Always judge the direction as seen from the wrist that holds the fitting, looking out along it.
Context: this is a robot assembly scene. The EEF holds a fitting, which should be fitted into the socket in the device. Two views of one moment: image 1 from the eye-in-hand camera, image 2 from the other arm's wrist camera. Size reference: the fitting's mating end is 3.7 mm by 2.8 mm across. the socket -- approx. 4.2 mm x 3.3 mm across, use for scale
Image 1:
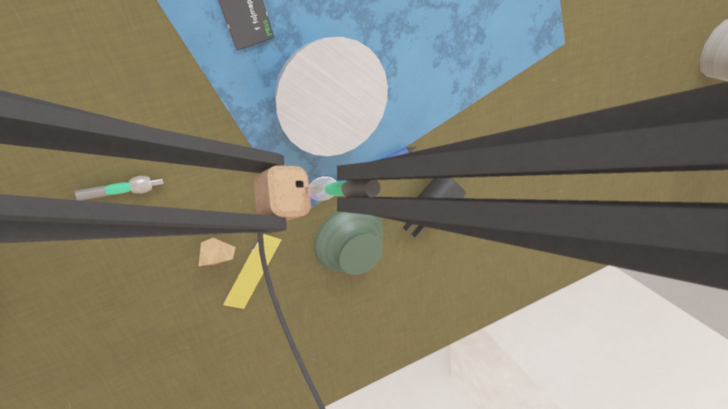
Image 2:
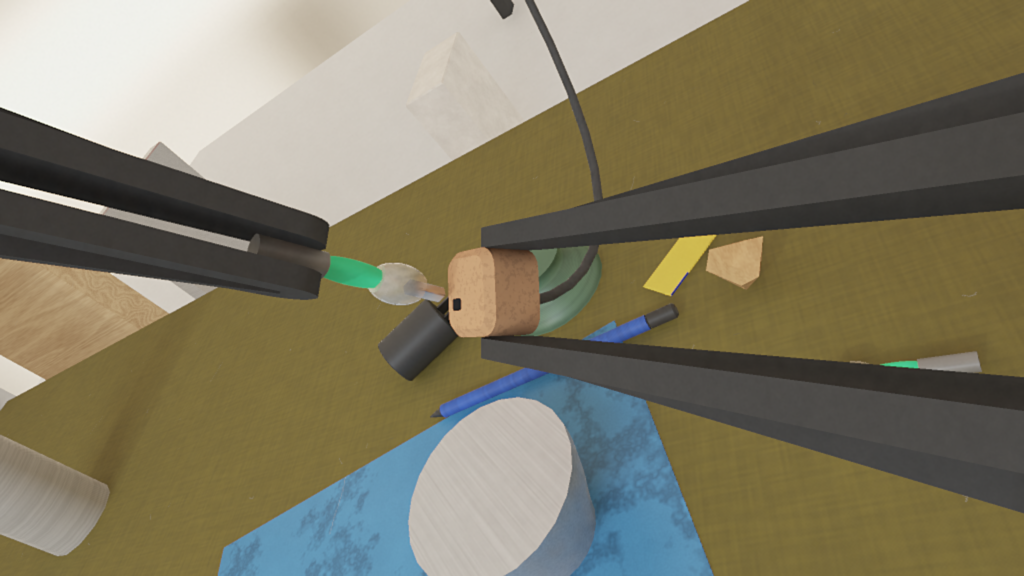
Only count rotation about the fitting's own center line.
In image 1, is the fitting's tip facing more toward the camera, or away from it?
Away

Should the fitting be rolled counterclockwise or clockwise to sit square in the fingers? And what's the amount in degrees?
Clockwise, 29.1°

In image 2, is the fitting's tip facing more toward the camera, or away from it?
Away

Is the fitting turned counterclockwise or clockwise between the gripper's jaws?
Counterclockwise
